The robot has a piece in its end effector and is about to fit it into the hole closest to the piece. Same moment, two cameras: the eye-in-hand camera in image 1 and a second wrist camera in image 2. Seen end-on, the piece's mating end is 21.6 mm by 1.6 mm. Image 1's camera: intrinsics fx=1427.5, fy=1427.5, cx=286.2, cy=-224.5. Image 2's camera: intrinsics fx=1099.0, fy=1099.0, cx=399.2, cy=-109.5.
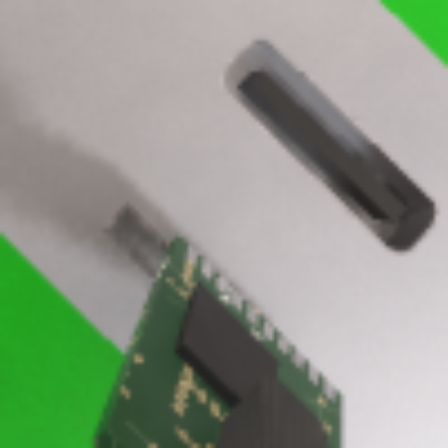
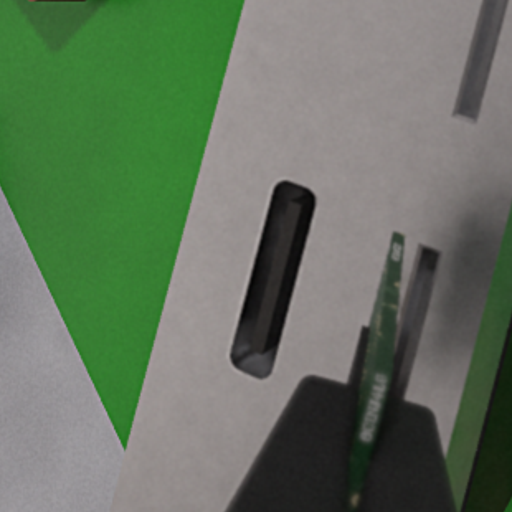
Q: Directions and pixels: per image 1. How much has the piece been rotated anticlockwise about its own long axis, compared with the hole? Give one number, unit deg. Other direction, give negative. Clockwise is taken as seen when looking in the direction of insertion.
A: 0.0
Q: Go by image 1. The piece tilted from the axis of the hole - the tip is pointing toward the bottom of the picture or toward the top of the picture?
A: Up
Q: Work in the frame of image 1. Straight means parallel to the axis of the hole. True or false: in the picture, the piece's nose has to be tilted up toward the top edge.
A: False
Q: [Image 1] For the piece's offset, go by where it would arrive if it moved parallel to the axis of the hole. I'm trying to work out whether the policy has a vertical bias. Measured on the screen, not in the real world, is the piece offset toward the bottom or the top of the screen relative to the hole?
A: Bottom
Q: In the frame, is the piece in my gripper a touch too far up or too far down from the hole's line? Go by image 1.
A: down
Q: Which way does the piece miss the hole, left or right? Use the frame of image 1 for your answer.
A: right
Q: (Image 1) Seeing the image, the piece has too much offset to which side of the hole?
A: The right
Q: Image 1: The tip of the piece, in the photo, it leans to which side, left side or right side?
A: right
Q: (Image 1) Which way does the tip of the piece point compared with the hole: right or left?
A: Right
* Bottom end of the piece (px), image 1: (254, 319)
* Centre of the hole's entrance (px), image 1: (197, 297)
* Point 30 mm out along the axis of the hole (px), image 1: (238, 330)
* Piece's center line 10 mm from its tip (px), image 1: (248, 358)
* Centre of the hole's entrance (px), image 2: (408, 333)
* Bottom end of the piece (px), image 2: (376, 316)
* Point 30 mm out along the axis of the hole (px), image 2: (318, 412)
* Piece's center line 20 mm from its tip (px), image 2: (367, 383)
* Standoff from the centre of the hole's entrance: 9 mm
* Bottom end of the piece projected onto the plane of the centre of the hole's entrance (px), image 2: (401, 297)
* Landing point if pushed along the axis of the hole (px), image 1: (240, 309)
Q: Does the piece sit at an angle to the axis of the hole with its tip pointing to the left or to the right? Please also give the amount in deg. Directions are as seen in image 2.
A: 17.0° left
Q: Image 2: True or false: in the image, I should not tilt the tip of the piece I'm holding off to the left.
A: True
